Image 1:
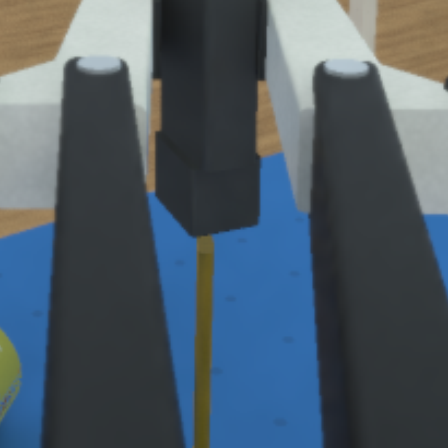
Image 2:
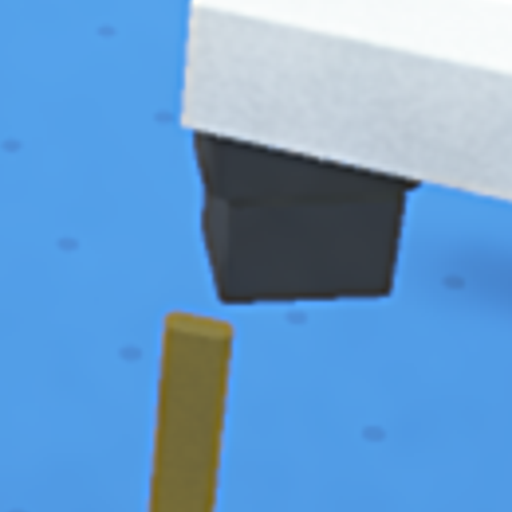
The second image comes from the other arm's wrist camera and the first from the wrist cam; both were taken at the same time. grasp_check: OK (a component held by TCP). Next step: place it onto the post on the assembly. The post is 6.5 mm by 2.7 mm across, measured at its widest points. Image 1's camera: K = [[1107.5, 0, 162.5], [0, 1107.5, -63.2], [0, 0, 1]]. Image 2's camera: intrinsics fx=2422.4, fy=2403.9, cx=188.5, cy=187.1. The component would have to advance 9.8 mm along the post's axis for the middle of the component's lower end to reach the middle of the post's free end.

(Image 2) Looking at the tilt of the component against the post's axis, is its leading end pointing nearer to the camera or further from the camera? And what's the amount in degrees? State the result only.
1° further
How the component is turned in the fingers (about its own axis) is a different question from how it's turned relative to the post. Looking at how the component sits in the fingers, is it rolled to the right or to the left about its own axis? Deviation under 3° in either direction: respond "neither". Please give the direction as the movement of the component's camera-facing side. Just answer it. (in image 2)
Right
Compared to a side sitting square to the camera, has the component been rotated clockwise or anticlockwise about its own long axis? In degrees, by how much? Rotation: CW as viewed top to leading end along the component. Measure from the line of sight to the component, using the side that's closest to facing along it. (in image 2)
15° anticlockwise
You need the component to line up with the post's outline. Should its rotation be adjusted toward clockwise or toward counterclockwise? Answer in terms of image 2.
It should be adjusted toward clockwise.
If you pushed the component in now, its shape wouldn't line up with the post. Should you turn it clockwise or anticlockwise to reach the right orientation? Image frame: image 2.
Turn it clockwise.
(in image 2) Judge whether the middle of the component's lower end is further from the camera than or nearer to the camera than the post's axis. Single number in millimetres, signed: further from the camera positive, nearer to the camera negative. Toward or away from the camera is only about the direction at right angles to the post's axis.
-1.6
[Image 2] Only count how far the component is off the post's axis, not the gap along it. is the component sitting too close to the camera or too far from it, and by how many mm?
too close to the camera, 1.6 mm
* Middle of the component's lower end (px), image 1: (205, 210)
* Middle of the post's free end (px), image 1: (205, 243)
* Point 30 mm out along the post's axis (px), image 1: (209, 66)
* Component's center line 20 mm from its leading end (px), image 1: (207, 86)
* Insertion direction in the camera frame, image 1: [-0.01, 0.98, 0.22]
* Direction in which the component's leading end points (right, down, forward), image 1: [0.00, 0.97, 0.22]
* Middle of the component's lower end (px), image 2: (294, 261)
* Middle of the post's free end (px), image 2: (198, 324)
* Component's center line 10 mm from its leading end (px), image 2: (305, 170)
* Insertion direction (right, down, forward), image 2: [-0.07, 0.79, 0.61]
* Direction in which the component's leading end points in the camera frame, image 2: [-0.07, 0.78, 0.62]
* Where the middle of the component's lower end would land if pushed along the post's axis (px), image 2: (284, 345)
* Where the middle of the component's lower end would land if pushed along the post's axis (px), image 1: (204, 269)
